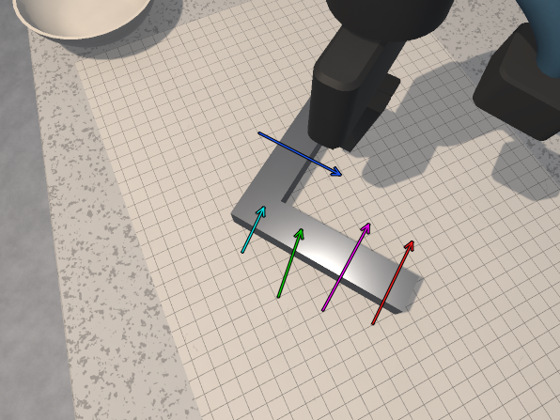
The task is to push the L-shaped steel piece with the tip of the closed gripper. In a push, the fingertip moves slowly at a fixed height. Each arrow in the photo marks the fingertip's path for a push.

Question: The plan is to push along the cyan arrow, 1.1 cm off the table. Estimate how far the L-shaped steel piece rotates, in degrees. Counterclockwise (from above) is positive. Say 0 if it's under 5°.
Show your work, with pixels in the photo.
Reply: The push goes from (242, 252) to (263, 207).
In the photo, it goes mostly up.
The center of mass is at (312, 192).
The push's line passes left of the center of mass.
Pushing up, left of the center of mass, turns it clockwise.
Answer: -9
